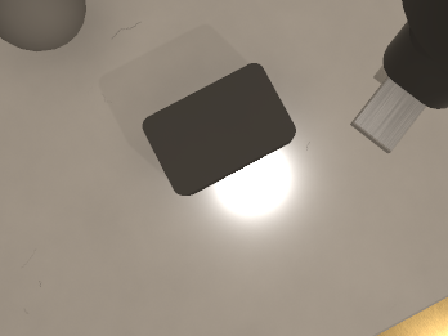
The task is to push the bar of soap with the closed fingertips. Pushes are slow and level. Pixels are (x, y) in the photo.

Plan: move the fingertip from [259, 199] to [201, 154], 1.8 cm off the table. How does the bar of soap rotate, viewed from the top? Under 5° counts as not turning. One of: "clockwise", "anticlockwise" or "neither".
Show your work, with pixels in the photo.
In the photo, it goes mostly left.
The center of mass is at [220, 130].
The push's line passes below the center of mass.
Pushing left, below the center of mass, turns it clockwise.
Answer: clockwise
